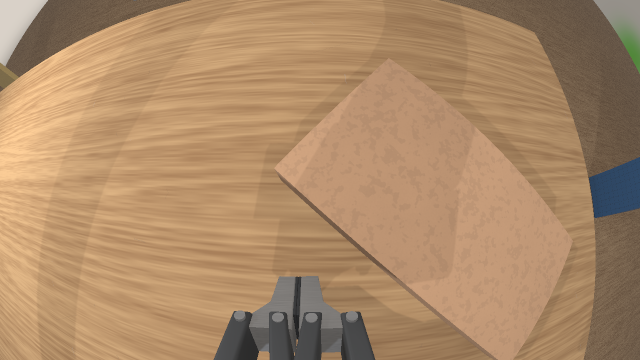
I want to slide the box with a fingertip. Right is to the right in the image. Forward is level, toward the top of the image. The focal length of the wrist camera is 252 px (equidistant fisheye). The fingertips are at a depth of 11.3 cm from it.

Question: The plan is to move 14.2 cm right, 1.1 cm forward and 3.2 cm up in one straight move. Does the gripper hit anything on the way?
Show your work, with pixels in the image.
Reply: Path of the gripper's tip: (300, 290) to (567, 244)
Height above the table: 1.0 cm to 4.1 cm
After 3.4 cm, a finger hits the box at (393, 273).
Answer: Yes
